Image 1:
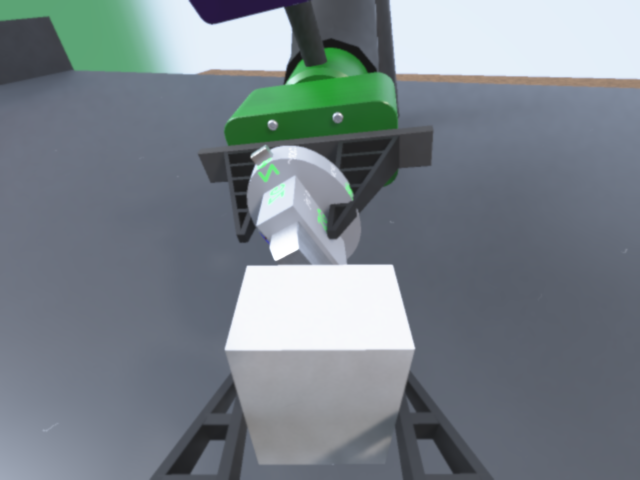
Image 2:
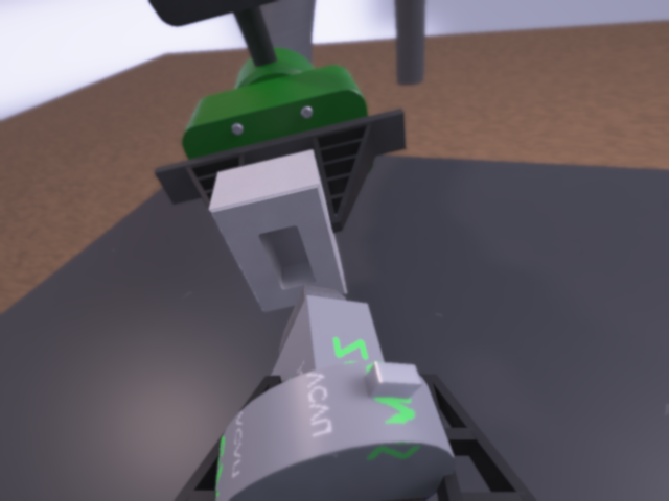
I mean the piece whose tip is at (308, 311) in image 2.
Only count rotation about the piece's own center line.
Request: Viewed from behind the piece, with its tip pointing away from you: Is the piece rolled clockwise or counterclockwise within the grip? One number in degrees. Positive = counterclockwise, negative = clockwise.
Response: -23
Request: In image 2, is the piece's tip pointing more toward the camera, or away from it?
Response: away
